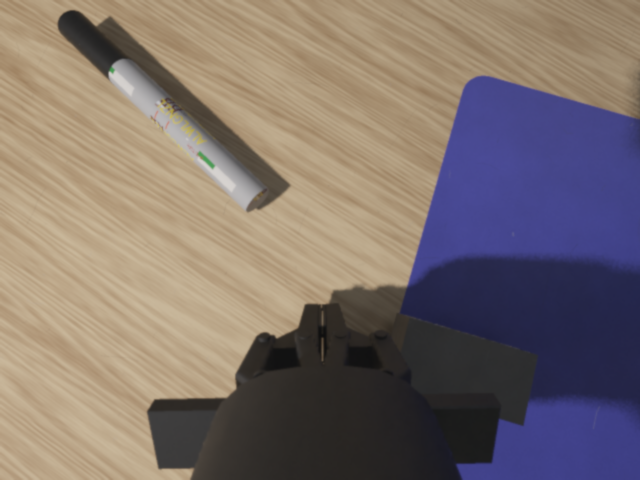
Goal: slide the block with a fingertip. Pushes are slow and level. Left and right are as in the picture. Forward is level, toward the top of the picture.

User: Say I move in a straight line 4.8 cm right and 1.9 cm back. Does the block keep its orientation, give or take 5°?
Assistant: No

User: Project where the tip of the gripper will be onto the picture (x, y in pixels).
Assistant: (425, 366)

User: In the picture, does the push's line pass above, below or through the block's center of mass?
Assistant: Below it

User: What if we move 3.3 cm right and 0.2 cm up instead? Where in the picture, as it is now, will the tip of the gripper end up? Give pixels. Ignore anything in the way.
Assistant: (393, 324)

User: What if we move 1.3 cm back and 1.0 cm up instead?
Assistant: (322, 356)

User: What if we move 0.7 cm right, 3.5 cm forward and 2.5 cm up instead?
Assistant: (340, 244)
